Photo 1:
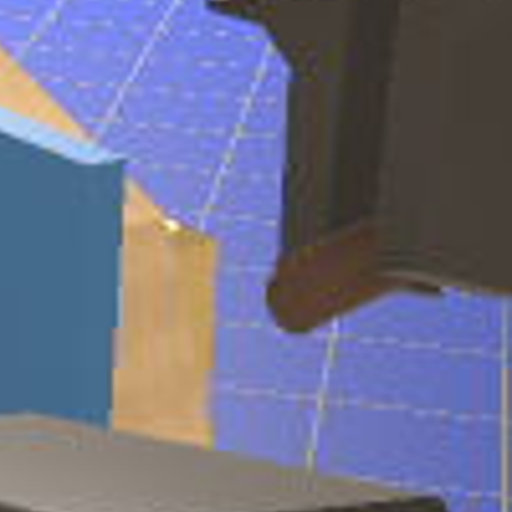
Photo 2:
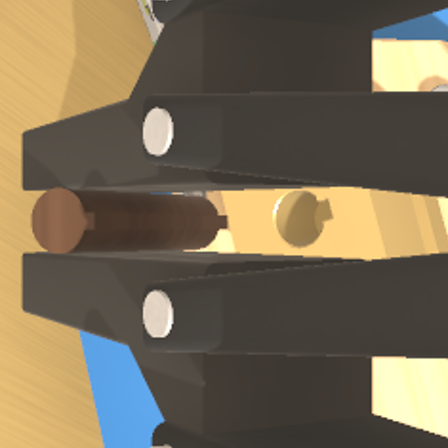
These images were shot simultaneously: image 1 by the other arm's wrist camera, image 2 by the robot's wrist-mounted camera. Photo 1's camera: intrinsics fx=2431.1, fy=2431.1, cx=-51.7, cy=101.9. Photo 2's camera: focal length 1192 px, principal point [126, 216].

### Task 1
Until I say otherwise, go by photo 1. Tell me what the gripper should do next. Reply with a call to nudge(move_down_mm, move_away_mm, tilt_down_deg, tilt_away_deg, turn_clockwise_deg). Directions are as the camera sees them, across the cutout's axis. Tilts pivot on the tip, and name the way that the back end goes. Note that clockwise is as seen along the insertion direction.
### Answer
nudge(-2.4, -1.1, 8, 2, -16)
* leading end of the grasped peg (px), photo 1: [289, 303]
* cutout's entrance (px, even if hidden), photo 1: [136, 321]
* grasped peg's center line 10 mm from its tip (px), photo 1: [348, 275]
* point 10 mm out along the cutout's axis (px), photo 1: [204, 303]
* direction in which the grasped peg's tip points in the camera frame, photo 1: [-0.77, 0.28, -0.57]
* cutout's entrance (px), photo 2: [298, 218]
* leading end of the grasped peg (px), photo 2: [195, 222]
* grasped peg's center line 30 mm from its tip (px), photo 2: [76, 221]
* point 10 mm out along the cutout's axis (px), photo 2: [263, 218]
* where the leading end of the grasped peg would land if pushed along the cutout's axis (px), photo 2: [283, 222]
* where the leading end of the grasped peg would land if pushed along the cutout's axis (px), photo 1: [136, 344]
